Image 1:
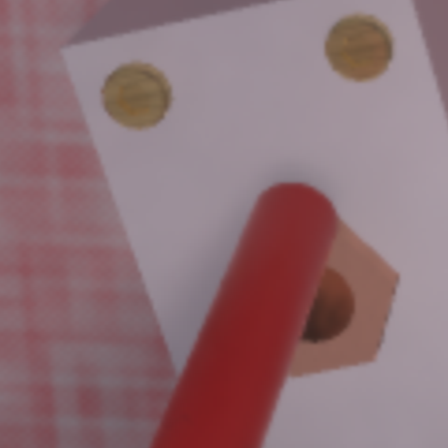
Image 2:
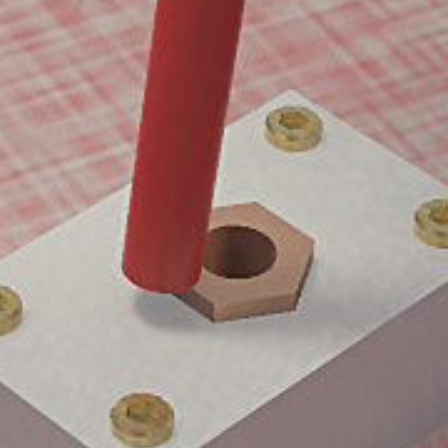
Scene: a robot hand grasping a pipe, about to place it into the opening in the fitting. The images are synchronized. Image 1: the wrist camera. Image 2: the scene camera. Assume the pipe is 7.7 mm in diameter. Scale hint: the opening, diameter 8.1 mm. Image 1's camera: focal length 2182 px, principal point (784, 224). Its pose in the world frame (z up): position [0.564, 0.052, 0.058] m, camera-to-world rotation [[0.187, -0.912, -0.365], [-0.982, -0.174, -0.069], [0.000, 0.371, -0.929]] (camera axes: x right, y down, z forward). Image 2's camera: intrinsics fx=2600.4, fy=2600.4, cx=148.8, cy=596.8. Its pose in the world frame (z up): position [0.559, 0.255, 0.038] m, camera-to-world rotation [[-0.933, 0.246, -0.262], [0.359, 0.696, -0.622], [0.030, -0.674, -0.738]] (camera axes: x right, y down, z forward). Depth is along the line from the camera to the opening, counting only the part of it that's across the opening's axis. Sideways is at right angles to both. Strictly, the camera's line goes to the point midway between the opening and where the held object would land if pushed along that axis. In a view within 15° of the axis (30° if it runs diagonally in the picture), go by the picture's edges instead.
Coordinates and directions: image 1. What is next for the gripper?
Tilt the pipe's tail end 4 deg left and 5 deg towards the camera, pivoting on its tip. Shift the pipe 5 mm right and 7 mm away from the camera. Then push it straight in.
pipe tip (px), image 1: (295, 220)
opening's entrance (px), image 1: (310, 302)
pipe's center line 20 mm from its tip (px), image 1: (249, 337)
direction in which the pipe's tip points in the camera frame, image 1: [-0.01, -0.47, 0.88]
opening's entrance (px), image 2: (235, 252)
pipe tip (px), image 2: (161, 268)
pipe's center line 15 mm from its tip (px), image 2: (180, 135)
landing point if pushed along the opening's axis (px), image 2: (160, 283)
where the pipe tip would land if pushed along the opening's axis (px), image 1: (299, 213)
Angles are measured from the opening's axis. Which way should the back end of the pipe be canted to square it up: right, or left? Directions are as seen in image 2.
It should be canted left.
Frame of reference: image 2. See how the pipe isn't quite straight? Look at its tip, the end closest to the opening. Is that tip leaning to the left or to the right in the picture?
Left
